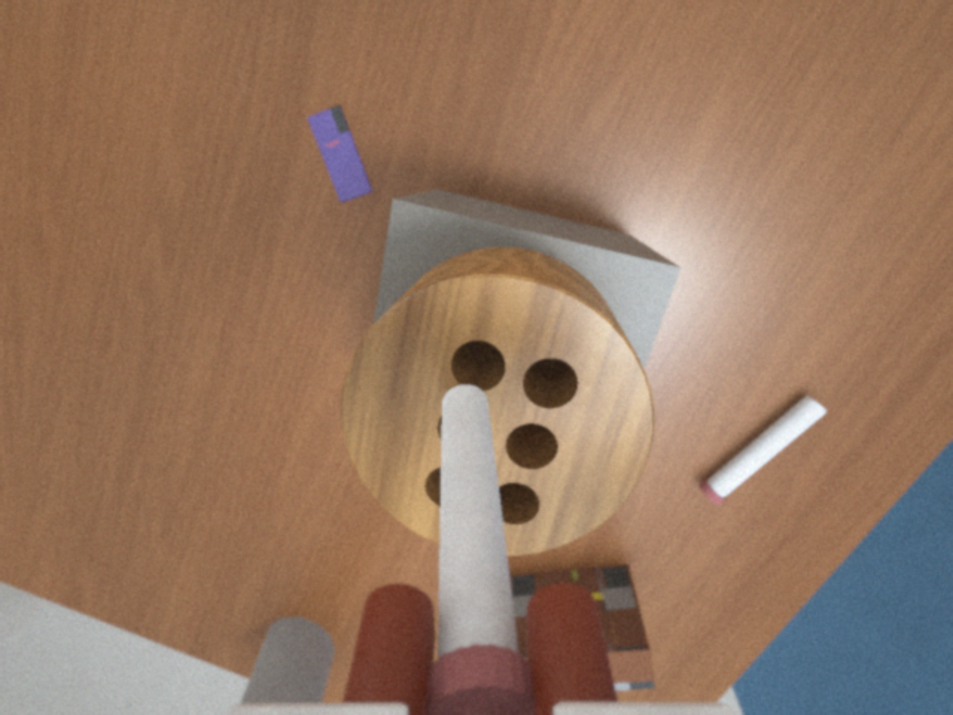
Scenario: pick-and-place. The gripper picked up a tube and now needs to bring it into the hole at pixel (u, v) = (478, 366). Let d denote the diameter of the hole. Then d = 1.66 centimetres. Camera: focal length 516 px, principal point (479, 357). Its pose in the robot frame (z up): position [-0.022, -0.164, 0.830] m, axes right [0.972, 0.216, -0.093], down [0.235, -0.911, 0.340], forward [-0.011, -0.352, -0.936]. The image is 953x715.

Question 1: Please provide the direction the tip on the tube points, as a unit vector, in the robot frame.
[-0.17, 0.11, -0.98]
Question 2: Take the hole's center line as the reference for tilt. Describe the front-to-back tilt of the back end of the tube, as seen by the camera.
Leaning away from the camera
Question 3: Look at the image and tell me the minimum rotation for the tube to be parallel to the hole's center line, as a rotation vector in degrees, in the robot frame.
[-6, -10, 0]
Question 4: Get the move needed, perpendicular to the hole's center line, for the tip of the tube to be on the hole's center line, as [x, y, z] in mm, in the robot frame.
[1.2, 8.7, 0.0]
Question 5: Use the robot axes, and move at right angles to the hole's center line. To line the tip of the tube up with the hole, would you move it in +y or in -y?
+y
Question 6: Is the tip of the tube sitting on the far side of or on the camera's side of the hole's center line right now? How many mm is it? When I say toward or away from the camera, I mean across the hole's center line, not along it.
9 mm to the far side
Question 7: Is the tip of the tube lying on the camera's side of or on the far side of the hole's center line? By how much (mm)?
9 mm to the far side
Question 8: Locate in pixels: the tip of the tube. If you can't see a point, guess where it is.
(465, 402)
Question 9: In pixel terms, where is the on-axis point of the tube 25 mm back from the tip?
(467, 457)
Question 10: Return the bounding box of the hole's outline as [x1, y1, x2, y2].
[451, 340, 505, 391]
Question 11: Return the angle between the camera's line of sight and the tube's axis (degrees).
33.4
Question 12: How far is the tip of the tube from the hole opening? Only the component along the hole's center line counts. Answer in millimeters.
8 mm
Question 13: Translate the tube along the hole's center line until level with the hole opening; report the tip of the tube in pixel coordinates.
(468, 391)
